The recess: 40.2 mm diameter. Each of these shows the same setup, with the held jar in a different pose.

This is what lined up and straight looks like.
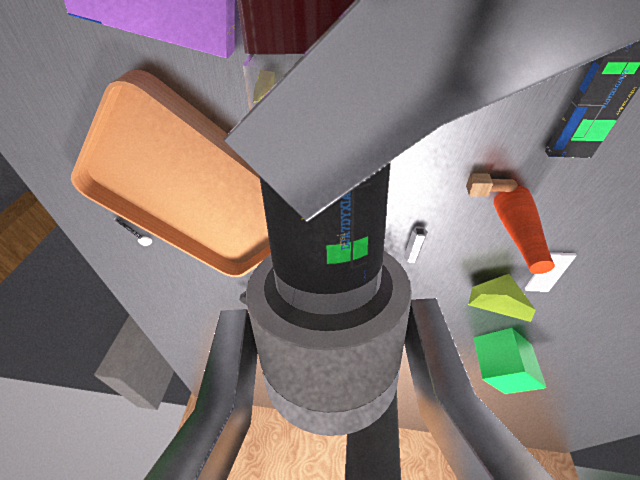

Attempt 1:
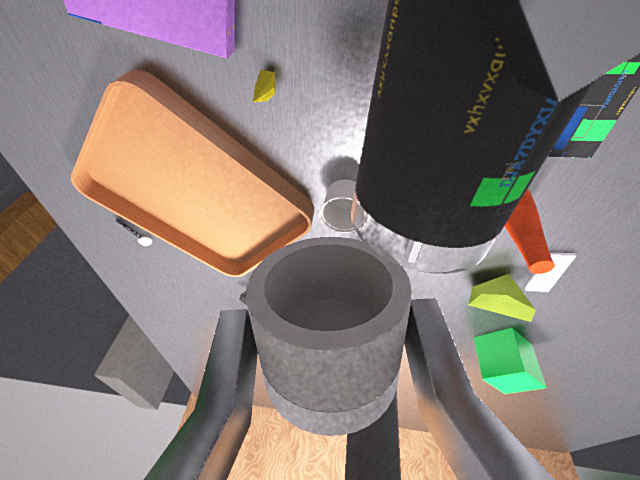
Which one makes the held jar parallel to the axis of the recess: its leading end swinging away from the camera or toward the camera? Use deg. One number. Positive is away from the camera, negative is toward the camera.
-8.8
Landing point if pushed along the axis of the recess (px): (405, 301)

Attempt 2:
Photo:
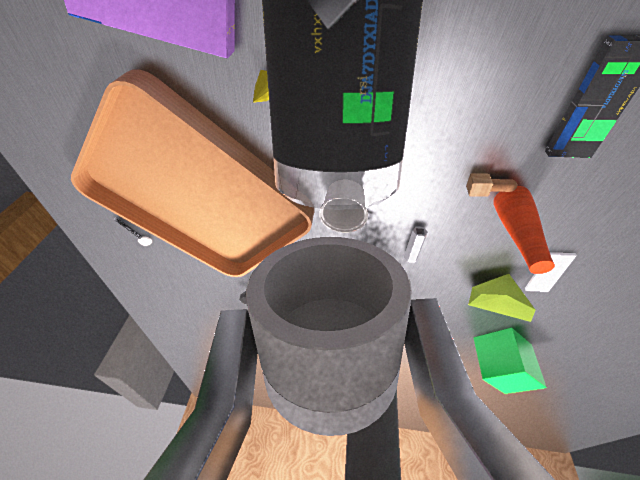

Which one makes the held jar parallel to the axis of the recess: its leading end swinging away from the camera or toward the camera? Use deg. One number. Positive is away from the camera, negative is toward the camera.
4.7
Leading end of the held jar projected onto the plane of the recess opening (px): (337, 275)
